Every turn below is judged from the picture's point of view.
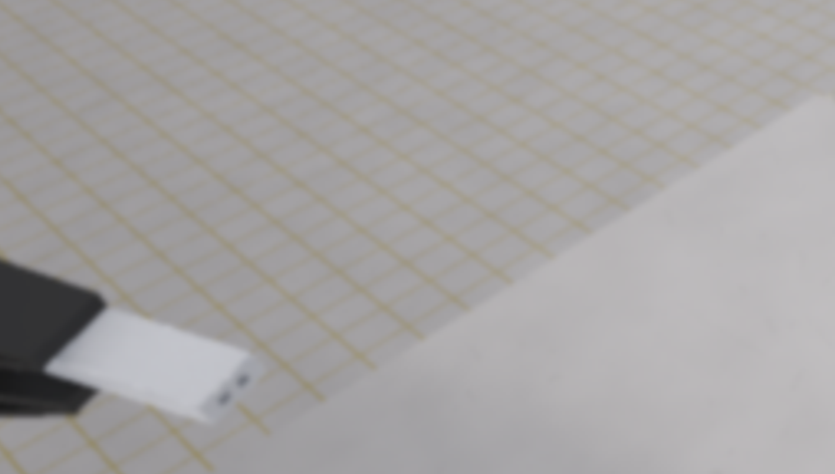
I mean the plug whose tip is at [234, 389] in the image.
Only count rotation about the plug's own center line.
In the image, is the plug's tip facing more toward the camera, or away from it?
toward
